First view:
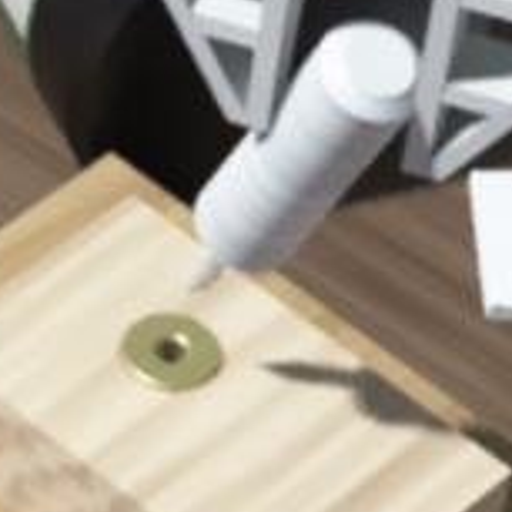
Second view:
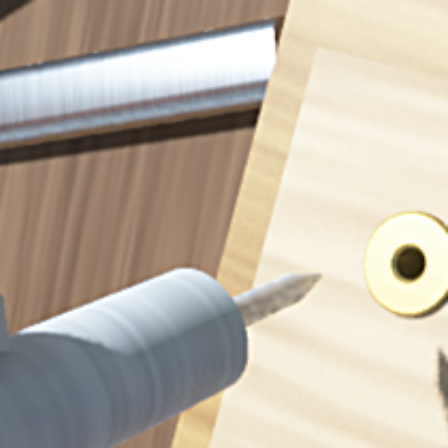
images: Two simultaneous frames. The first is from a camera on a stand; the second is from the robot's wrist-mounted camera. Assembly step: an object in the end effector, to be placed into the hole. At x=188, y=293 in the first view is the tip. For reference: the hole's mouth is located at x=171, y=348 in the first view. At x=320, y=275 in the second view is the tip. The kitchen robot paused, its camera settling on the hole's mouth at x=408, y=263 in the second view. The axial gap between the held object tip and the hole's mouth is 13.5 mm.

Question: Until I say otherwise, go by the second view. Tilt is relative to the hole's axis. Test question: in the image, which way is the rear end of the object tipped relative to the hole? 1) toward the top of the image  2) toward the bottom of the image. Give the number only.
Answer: 2
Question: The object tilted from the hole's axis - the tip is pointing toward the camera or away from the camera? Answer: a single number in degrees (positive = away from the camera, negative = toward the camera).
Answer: -7
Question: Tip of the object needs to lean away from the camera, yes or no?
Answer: Yes
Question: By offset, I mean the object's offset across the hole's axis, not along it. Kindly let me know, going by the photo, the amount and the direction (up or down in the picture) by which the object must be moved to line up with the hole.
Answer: Up, 2.7 mm
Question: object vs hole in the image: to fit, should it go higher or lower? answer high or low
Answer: high
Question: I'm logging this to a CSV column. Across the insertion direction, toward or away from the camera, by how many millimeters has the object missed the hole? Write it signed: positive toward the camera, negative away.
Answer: -3.1
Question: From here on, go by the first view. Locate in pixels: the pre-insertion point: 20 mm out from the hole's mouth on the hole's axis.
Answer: x=190, y=227
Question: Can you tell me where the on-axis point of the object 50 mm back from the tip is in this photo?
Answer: x=352, y=95
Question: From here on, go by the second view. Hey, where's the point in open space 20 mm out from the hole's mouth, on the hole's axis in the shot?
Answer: x=318, y=247
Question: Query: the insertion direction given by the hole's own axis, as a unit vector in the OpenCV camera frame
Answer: [0.42, -0.04, 0.91]
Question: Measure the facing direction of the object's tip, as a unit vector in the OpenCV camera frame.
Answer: [0.54, -0.36, 0.76]
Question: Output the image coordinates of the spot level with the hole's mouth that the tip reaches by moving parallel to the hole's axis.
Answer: x=380, y=283
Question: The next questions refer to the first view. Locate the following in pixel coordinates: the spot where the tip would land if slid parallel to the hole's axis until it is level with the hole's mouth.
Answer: x=176, y=374
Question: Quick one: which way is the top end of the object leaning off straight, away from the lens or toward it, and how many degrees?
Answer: Toward the lens, 15°
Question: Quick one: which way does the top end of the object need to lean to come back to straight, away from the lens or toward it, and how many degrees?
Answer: Away from the lens, 15°
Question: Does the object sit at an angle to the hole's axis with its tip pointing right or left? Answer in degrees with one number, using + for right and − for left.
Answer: -16
